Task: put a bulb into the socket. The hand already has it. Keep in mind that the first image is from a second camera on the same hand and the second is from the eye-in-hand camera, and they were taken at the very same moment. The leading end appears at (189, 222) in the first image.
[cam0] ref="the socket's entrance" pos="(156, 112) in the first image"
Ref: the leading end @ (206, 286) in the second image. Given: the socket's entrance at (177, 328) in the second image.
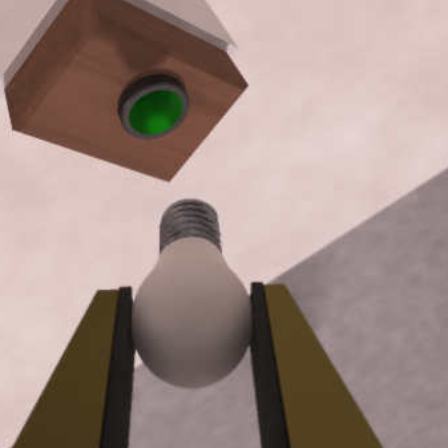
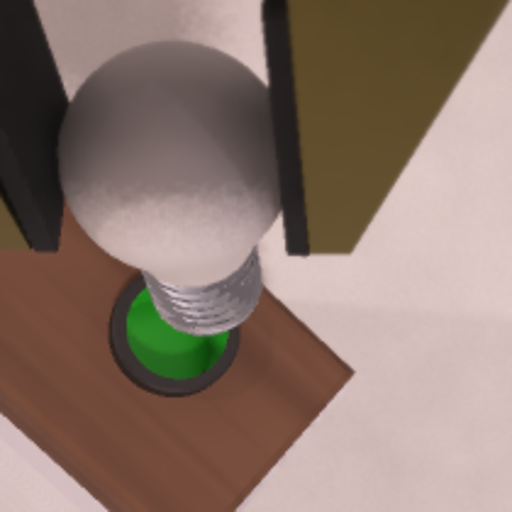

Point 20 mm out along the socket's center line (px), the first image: (184, 172)
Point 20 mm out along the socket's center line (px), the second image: (210, 292)
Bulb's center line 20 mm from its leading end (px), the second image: (183, 187)
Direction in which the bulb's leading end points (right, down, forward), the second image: [-0.01, 0.40, 0.91]
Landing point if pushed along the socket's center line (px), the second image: (157, 343)
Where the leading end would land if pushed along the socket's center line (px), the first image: (146, 122)

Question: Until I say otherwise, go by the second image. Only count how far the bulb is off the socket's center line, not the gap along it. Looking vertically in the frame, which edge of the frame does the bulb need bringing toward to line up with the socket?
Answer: The top edge

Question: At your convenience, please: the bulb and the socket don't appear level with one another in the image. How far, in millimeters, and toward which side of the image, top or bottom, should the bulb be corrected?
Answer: Toward the top, 2.1 mm

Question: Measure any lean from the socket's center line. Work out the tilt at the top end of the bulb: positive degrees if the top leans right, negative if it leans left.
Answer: -18°

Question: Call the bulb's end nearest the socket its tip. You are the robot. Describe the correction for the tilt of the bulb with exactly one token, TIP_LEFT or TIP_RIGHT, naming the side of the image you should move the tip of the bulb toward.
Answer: TIP_LEFT

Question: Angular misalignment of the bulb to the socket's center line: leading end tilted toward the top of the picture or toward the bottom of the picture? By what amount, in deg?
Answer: 12° down

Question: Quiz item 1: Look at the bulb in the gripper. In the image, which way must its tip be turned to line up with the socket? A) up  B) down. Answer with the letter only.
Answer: A
